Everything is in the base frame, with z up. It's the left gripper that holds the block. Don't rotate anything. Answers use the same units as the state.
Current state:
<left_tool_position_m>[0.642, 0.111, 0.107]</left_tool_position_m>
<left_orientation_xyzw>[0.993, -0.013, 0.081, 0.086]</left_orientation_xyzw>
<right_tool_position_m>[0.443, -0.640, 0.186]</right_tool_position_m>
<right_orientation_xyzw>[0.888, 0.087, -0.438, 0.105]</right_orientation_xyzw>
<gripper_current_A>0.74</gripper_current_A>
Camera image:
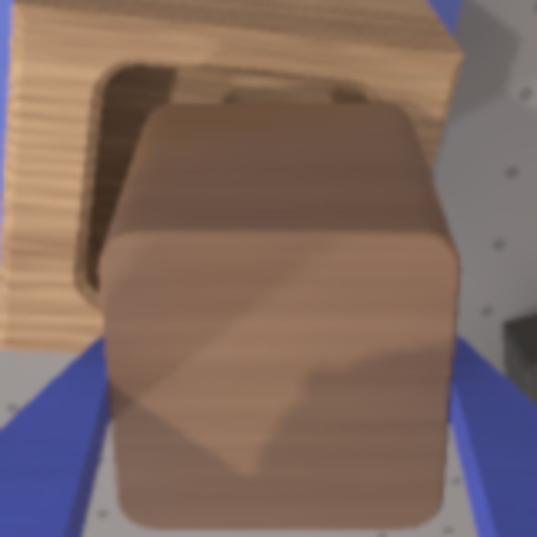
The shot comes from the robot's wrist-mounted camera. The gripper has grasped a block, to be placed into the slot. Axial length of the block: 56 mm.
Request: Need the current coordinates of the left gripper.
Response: [0.642, 0.111, 0.107]
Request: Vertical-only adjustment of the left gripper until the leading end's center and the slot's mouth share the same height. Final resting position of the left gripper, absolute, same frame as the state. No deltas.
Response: [0.642, 0.111, 0.099]
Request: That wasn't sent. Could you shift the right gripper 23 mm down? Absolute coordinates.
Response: [0.443, -0.640, 0.163]
